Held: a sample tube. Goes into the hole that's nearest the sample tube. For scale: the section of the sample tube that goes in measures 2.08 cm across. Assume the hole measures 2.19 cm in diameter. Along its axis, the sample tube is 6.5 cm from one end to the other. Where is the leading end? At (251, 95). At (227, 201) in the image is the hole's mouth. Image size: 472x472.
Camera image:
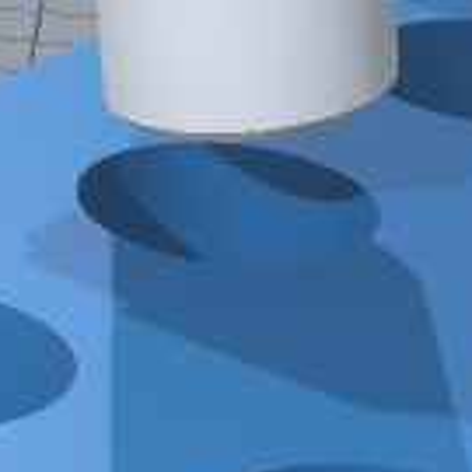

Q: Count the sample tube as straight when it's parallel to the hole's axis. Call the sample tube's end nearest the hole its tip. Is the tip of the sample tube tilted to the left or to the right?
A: The tip is tilted to the right.
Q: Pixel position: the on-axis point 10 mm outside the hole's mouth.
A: (244, 71)
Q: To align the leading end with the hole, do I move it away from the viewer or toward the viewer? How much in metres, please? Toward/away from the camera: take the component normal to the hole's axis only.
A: Toward, 0.0005 m
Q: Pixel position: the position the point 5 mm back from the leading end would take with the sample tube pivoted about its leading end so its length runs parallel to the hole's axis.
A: (260, 28)
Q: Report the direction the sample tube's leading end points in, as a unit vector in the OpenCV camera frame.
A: [0.14, 0.87, 0.47]
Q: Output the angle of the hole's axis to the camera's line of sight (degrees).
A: 67 deg
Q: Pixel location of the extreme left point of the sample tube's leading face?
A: (120, 104)
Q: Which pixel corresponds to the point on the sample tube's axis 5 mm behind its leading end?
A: (247, 27)
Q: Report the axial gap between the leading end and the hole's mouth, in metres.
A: 0.0081 m
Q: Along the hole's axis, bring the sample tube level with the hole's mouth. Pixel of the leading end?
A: (238, 200)
